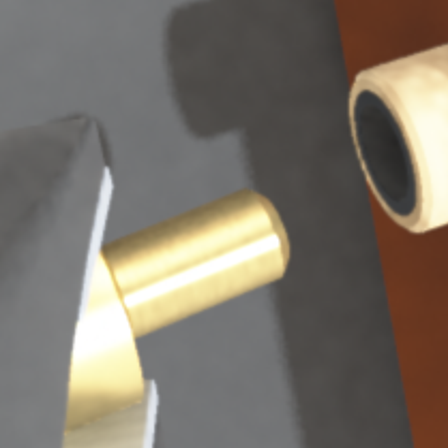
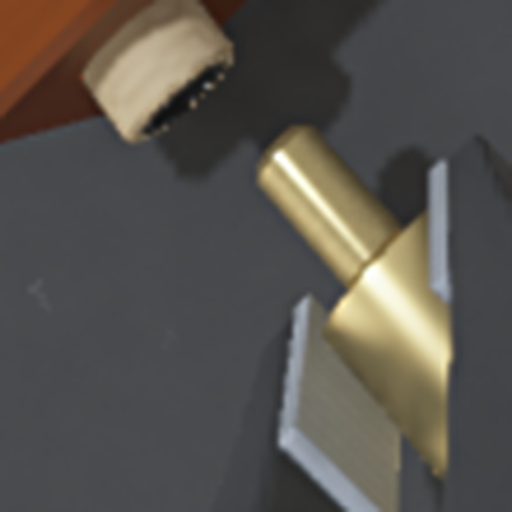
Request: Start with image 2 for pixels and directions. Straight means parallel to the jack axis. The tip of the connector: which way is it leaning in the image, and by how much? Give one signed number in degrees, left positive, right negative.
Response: 3.7°
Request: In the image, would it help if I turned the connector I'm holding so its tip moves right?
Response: Yes
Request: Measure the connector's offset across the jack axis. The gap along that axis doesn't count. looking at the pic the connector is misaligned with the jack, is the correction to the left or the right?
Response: to the left
